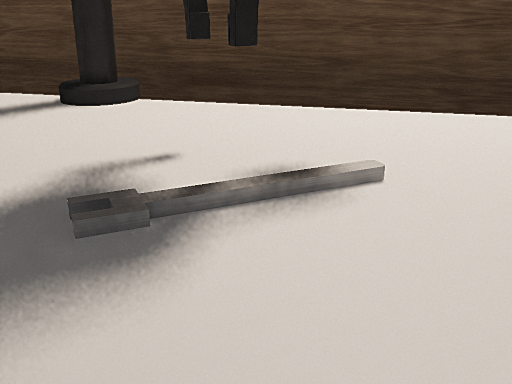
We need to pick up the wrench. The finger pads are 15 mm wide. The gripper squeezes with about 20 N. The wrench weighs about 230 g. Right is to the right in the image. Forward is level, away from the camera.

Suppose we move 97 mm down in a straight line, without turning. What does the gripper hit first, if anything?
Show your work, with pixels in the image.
Path of the gripper's tip: (218, 41) to (223, 178)
Height above the table: 79 mm to -18 mm
After 79 mm, a finger hits the table at (252, 165).
Answer: The table
